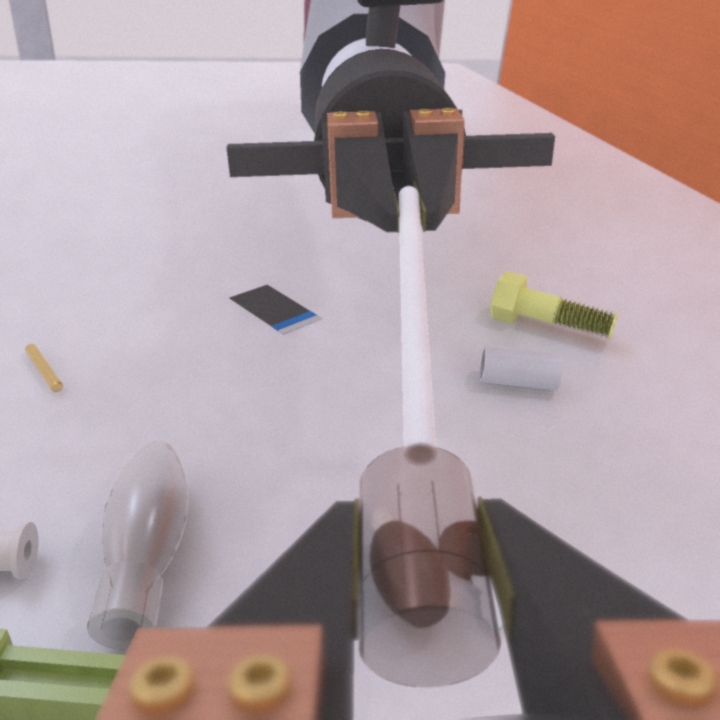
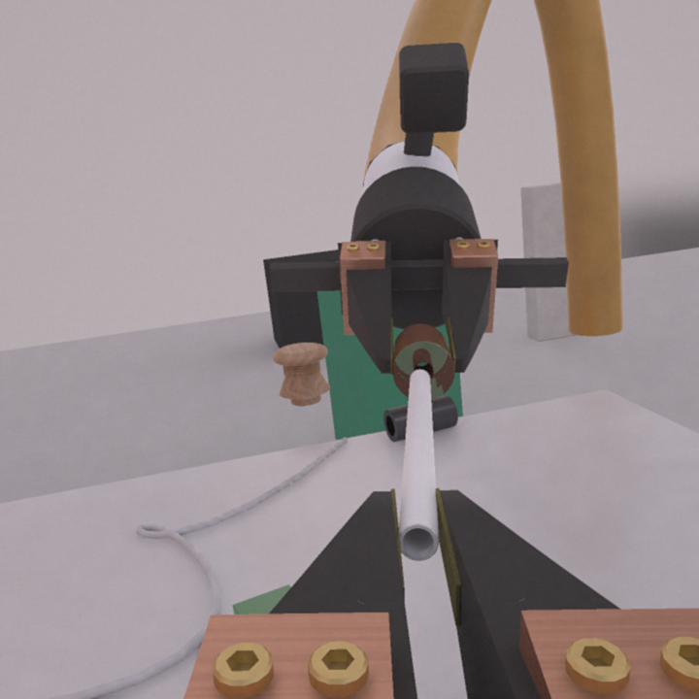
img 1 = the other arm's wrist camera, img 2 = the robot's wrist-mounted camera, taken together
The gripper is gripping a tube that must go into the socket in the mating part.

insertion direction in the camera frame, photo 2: [0.06, -0.22, 0.97]
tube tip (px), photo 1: [420, 454]
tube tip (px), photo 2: [420, 379]
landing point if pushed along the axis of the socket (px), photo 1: [423, 486]

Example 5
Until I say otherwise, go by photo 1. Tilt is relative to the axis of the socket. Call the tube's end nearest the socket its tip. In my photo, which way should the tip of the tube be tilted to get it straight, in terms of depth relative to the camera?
Toward the camera

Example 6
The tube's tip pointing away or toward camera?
away
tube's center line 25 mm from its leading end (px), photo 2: [419, 399]
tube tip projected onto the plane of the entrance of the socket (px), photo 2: [419, 372]
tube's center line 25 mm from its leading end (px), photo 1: [416, 369]
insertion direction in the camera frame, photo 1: [0.00, 0.59, -0.81]
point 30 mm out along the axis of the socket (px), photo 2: [428, 398]

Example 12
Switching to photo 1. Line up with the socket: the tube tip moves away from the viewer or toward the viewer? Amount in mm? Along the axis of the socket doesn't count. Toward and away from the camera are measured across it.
toward, 0.4 mm
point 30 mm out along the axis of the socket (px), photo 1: [406, 381]
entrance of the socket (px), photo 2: [423, 371]
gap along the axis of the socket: 8.1 mm

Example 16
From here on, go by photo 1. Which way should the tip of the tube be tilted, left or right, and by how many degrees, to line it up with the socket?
Right, 2 degrees

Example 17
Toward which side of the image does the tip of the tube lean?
Left
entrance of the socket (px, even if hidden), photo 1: [415, 485]
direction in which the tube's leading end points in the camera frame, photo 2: [0.10, -0.18, 0.98]
